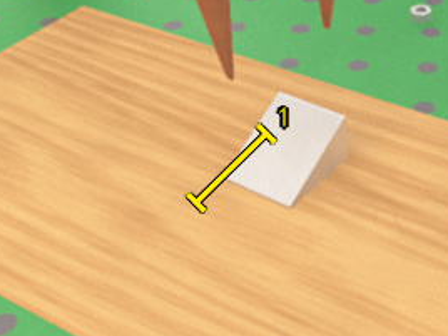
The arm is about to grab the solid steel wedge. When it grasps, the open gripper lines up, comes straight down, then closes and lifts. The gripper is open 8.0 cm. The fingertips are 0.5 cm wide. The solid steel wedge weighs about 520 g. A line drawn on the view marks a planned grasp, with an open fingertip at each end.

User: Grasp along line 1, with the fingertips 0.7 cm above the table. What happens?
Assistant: A finger hits the solid steel wedge on the way in.
